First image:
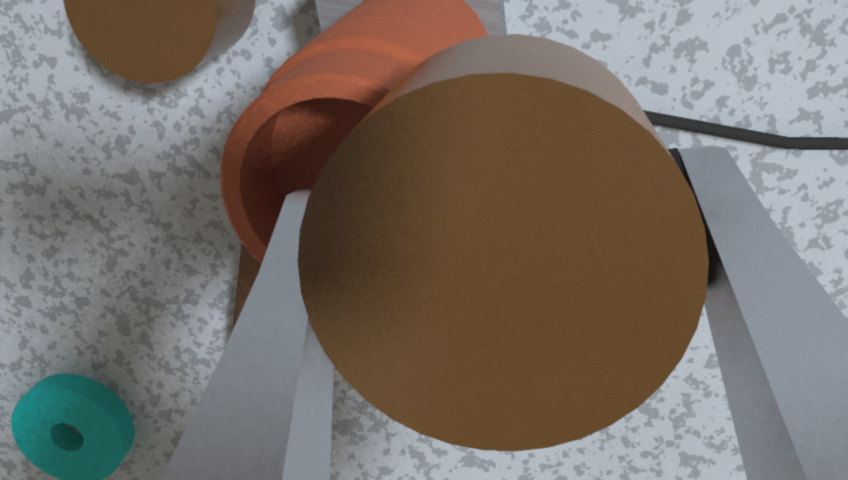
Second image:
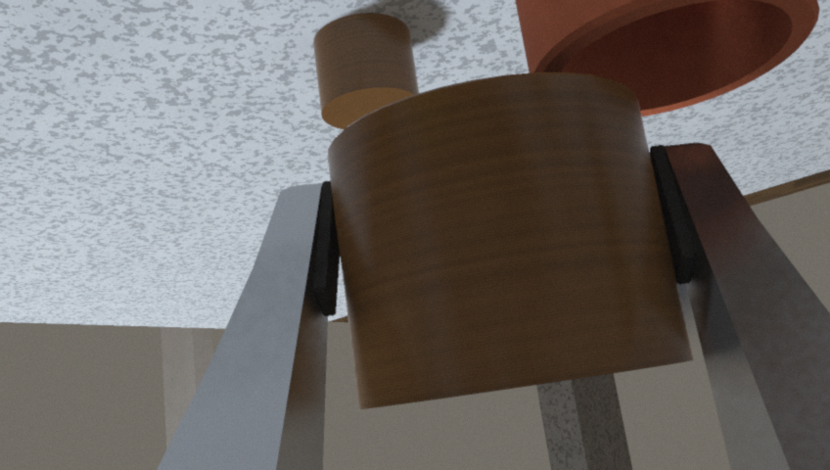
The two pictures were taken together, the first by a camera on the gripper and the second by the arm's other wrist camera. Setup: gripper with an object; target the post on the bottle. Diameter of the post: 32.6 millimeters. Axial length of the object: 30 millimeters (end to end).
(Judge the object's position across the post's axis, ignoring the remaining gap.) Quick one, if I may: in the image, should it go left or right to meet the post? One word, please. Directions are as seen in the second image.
right
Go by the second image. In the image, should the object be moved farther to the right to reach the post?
Yes
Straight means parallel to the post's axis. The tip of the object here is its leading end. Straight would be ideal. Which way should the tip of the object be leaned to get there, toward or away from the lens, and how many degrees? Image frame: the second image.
Away from the lens, 4°
